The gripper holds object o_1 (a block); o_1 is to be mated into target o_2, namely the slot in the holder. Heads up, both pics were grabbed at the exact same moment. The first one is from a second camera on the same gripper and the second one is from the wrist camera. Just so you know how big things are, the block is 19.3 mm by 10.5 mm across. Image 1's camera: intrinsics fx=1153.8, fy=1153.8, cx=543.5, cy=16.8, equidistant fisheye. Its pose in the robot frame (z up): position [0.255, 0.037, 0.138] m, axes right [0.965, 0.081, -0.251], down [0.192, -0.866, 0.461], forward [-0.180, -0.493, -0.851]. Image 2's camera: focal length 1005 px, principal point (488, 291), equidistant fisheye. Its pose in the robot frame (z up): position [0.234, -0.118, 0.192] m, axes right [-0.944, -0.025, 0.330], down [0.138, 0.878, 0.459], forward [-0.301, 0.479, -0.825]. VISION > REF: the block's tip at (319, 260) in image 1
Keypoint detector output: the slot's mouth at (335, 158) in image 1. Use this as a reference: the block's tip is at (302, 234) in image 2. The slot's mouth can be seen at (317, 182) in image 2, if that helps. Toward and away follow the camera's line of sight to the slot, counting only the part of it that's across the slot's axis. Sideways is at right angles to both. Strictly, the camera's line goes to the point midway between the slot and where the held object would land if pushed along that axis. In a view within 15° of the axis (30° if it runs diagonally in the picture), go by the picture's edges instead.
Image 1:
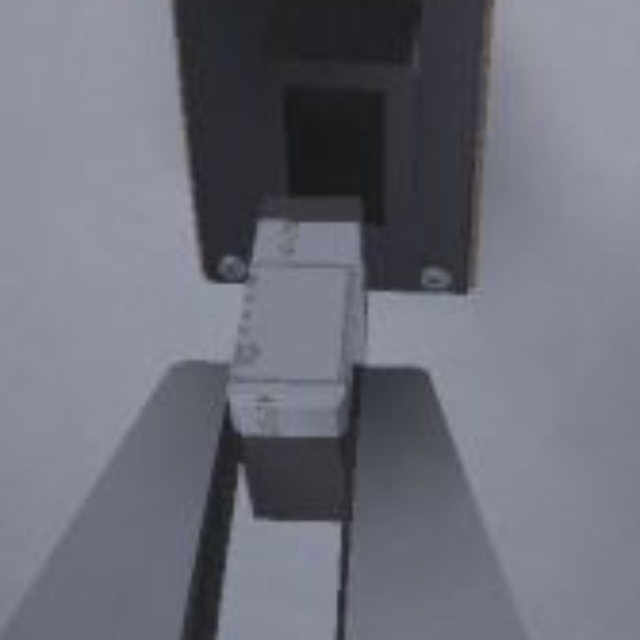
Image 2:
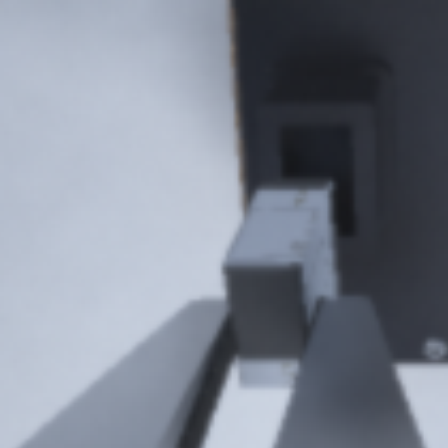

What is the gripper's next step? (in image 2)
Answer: It's lined up and straight, so guide it straight in.
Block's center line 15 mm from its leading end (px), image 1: (307, 356)
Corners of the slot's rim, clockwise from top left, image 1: (282, 85), (385, 90), (385, 225), (290, 221)
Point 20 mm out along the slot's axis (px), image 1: (319, 264)
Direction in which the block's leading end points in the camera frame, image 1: [-0.07, -0.50, 0.86]
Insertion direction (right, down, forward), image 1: [-0.06, -0.50, 0.87]
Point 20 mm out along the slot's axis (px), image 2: (301, 230)
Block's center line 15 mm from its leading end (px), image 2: (286, 279)
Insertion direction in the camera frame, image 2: [-0.03, -0.48, 0.88]
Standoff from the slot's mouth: 2.01 cm
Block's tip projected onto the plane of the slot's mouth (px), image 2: (318, 185)
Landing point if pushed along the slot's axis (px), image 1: (334, 153)

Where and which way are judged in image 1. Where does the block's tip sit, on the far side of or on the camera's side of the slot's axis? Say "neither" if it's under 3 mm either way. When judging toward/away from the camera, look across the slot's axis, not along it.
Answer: neither
